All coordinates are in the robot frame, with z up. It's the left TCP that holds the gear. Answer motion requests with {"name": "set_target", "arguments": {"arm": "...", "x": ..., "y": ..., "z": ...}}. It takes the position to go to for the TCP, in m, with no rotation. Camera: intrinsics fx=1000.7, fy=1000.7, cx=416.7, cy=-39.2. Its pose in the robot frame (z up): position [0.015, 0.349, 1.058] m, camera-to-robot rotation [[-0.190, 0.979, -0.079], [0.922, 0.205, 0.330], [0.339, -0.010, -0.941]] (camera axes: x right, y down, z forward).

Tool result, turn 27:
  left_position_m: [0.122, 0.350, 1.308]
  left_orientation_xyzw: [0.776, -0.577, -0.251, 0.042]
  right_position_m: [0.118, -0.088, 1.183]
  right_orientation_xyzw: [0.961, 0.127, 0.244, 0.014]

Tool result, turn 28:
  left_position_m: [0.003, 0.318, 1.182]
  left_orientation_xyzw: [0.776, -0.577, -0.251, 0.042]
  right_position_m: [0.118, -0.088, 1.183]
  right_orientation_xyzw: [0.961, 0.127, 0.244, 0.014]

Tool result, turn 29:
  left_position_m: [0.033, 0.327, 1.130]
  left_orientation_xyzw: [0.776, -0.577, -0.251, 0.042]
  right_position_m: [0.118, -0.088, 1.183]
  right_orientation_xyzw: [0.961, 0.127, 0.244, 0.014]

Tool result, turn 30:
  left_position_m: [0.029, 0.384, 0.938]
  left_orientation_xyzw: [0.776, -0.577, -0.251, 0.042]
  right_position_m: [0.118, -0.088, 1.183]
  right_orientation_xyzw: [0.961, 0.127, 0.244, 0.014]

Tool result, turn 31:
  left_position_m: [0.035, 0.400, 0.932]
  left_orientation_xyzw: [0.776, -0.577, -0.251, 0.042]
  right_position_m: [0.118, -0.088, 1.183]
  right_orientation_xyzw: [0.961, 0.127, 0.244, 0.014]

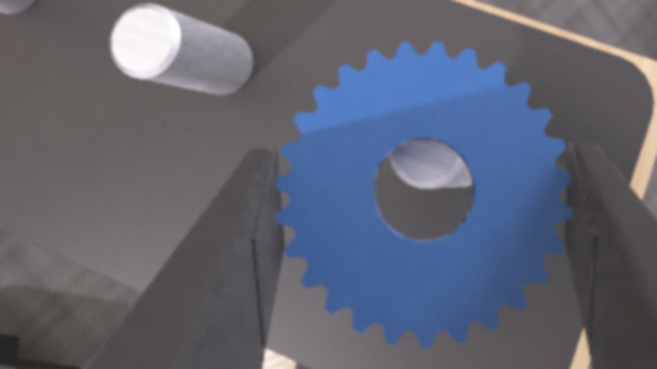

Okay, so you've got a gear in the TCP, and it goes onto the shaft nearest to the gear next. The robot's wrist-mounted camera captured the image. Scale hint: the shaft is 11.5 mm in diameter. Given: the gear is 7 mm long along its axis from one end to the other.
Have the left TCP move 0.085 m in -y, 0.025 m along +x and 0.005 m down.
{"name": "set_target", "arguments": {"arm": "left", "x": 0.060, "y": 0.315, "z": 0.927}}

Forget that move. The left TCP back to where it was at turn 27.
{"name": "set_target", "arguments": {"arm": "left", "x": 0.122, "y": 0.350, "z": 1.308}}
